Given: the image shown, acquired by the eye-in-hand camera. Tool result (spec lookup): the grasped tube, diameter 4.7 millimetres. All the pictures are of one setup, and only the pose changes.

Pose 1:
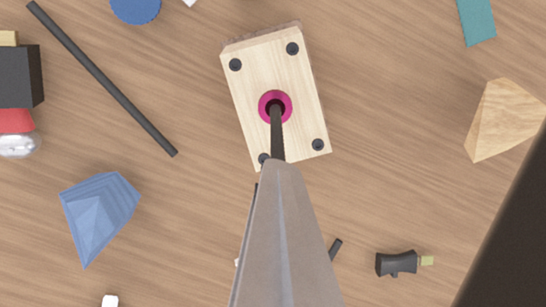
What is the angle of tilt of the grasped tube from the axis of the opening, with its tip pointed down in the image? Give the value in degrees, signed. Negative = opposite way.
0
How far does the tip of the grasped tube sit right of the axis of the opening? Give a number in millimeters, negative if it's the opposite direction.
0.0
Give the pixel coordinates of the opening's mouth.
[275, 108]
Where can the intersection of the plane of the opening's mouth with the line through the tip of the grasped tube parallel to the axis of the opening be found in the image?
[275, 108]
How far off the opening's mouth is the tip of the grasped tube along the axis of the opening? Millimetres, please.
Hard to tell when looking along the axis: probably 0 to 10 mm. A look from the side would settle it.

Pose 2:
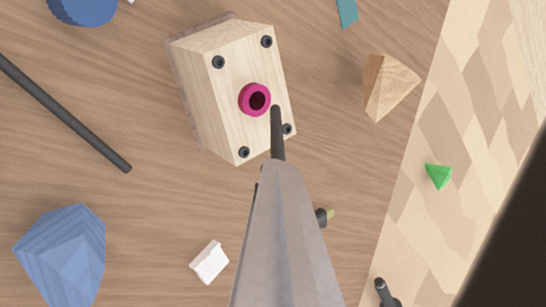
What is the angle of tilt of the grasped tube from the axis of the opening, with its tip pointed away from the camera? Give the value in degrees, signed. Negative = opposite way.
+32
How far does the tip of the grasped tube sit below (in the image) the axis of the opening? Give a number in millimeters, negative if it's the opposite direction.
+0.5
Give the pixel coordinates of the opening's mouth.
[257, 100]
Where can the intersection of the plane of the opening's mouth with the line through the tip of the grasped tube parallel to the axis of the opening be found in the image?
[260, 103]
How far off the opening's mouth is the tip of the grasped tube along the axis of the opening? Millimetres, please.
11.6 mm

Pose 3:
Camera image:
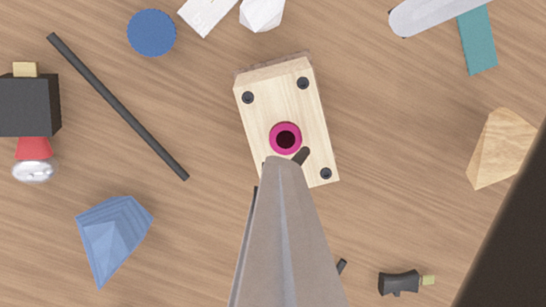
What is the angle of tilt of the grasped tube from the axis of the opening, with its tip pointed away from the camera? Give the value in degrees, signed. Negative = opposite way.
+14
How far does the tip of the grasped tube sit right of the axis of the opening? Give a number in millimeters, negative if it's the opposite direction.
+7.7
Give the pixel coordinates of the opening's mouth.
[285, 139]
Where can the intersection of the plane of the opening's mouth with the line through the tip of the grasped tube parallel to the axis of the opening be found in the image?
[303, 144]
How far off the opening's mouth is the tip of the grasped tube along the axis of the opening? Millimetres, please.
8.7 mm

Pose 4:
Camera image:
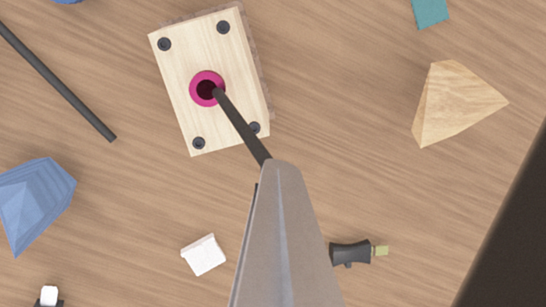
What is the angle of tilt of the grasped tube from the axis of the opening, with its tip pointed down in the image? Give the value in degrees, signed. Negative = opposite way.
-6
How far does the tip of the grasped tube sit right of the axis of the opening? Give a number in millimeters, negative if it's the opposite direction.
+4.6
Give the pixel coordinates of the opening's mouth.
[206, 89]
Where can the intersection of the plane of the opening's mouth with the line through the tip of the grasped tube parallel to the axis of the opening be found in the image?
[217, 92]
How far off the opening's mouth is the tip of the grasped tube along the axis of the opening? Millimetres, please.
Hard to tell when looking along the axis: probably 0 to 10 mm. A look from the side would settle it.

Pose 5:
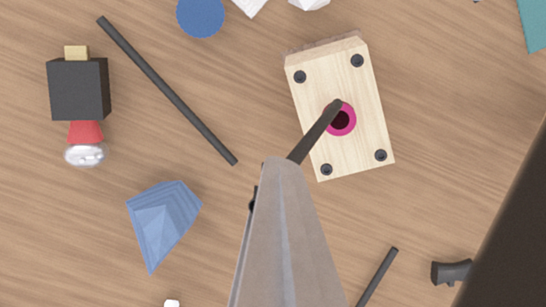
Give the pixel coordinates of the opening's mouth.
[339, 120]
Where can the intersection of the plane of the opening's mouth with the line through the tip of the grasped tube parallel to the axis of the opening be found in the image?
[336, 100]
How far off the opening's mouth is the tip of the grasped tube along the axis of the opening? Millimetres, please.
5.2 mm

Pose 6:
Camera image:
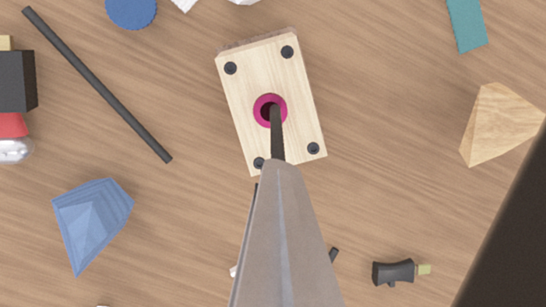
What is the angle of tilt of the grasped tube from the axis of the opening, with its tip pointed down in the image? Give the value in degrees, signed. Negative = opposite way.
-3
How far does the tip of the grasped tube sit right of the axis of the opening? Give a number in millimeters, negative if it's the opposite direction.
+2.1
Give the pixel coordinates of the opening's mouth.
[270, 111]
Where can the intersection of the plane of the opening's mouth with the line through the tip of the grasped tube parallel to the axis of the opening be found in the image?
[275, 108]
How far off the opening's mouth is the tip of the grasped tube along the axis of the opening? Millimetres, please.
Hard to tell when looking along the axis: probably 0 to 10 mm. A look from the side would settle it.

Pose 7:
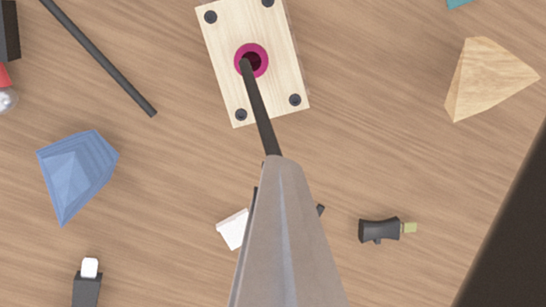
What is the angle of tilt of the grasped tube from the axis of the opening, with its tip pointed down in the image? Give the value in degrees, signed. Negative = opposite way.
-14
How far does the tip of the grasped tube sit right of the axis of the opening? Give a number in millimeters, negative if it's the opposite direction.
-2.6
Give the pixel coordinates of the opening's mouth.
[251, 61]
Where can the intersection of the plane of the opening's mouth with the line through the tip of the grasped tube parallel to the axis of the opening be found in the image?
[245, 59]
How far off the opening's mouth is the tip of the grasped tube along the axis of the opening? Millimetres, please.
Hard to tell when looking along the axis: probably 0 to 19 mm. A look from the side would settle it.

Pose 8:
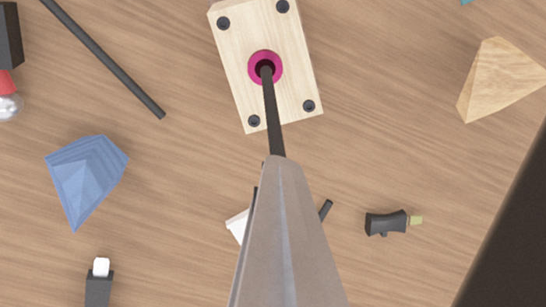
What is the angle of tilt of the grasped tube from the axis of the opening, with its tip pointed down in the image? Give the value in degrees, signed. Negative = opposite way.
-7
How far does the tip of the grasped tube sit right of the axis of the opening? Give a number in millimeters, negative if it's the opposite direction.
+0.2
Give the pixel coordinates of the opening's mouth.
[265, 69]
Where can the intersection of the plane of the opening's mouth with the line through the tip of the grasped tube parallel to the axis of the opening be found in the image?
[265, 69]
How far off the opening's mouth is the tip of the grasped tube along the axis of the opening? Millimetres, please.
Hard to tell when looking along the axis: probably 0 to 11 mm. A look from the side would settle it.
